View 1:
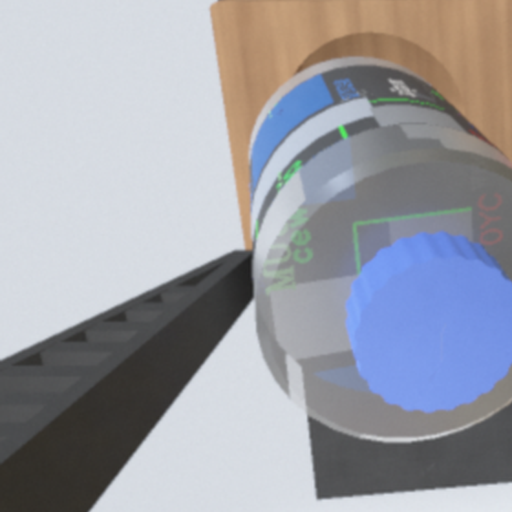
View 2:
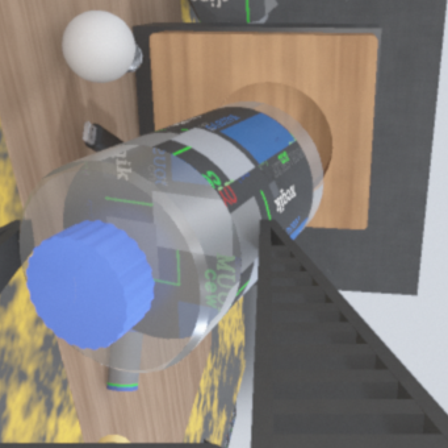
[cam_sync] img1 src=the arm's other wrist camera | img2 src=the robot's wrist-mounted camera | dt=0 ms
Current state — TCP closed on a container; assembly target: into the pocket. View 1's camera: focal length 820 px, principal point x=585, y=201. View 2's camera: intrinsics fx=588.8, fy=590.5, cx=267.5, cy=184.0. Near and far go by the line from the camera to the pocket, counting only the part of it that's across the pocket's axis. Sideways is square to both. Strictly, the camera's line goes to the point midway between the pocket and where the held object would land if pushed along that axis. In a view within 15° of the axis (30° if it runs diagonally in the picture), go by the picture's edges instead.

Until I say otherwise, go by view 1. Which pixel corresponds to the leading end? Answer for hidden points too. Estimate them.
x=359, y=158
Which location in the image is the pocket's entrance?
x=375, y=122
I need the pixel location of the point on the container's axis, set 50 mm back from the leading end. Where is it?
x=385, y=213
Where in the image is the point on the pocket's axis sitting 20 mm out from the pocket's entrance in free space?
x=369, y=136
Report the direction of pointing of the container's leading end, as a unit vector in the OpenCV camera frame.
[-0.37, -0.32, 0.87]
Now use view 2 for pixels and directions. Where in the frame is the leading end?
x=254, y=173
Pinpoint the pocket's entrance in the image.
x=269, y=145
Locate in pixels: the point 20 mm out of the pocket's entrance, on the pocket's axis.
x=263, y=156
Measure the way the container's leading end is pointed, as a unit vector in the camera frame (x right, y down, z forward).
[0.37, -0.28, 0.89]
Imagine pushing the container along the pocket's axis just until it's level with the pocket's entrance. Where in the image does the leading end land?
x=269, y=145
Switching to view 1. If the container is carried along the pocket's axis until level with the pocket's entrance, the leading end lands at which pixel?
x=375, y=122
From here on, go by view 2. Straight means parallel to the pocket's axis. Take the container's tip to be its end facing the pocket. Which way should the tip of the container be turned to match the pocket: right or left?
Left
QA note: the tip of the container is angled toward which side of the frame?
Right
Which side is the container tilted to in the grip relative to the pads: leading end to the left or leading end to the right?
right
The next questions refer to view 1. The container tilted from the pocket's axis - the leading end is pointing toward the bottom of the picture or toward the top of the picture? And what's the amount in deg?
up, 1 degree
